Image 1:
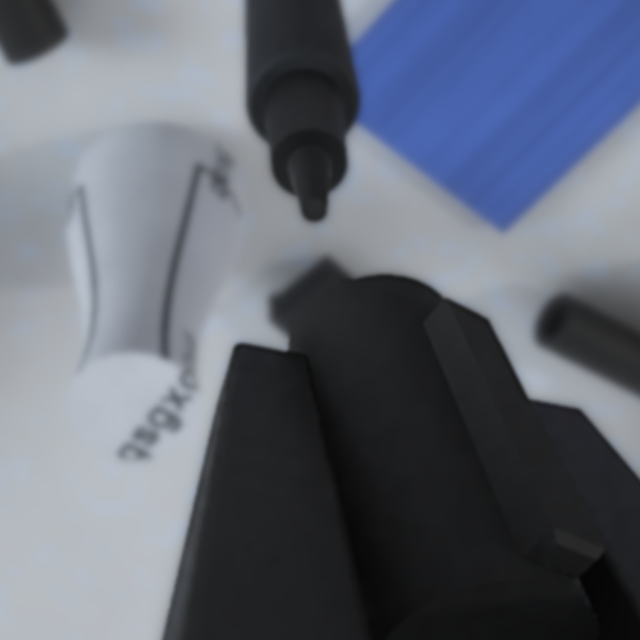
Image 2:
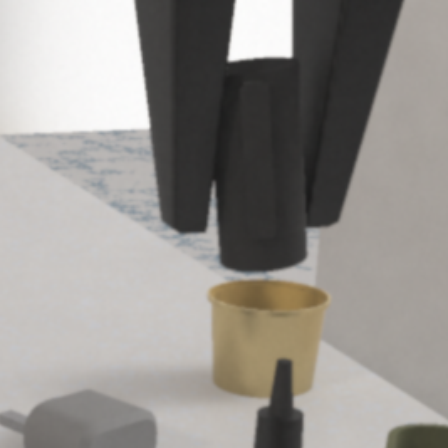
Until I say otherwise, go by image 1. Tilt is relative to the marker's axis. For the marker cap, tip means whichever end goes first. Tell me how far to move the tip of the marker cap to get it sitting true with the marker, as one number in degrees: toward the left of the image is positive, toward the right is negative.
-7°
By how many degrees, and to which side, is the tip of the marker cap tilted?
7° to the left
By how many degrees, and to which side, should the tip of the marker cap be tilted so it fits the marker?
7° to the right
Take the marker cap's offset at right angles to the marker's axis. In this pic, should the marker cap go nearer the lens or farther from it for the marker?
Nearer
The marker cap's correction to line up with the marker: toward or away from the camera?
Toward
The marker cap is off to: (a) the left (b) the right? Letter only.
b
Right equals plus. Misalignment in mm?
3 mm
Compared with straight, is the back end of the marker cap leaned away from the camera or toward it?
Away from the camera
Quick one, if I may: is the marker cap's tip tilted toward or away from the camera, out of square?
Toward
